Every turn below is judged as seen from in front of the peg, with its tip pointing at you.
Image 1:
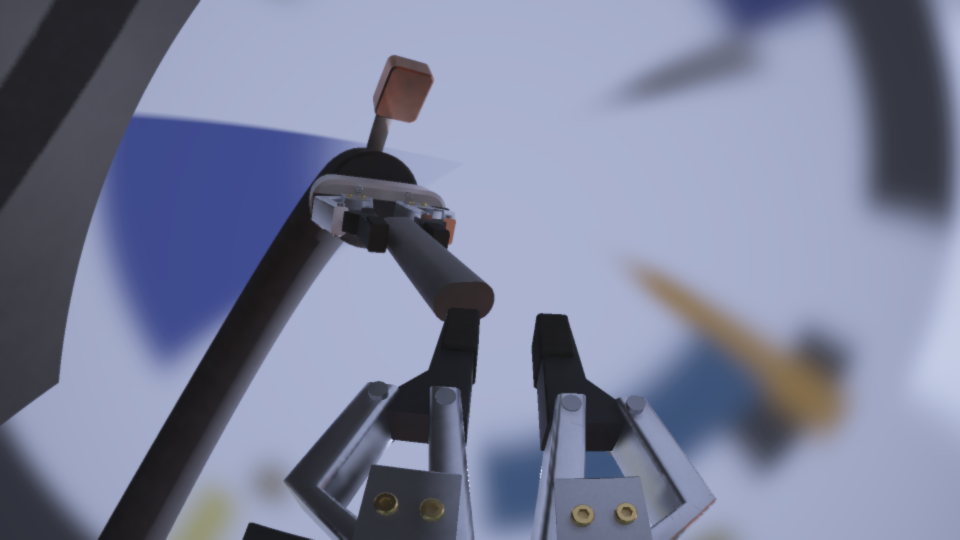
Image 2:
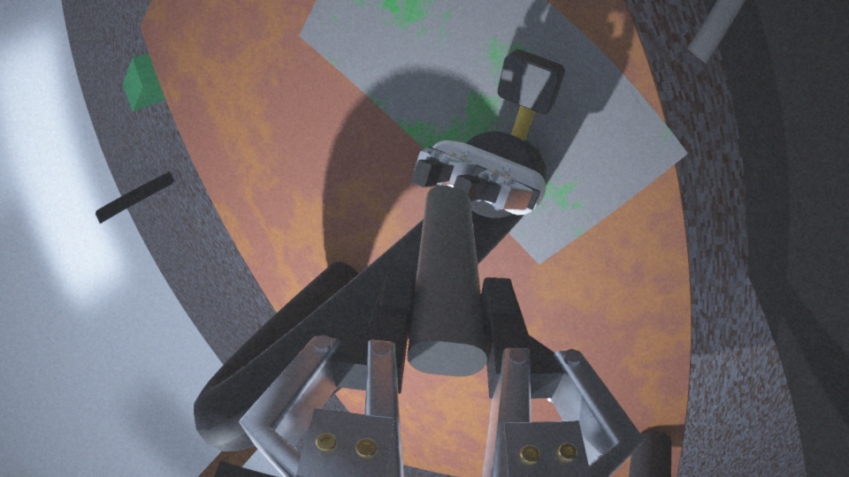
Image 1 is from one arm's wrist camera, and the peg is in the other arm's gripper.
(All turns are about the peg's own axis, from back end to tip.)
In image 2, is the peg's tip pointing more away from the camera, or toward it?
Away

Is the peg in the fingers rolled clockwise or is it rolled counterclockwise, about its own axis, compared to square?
Counterclockwise
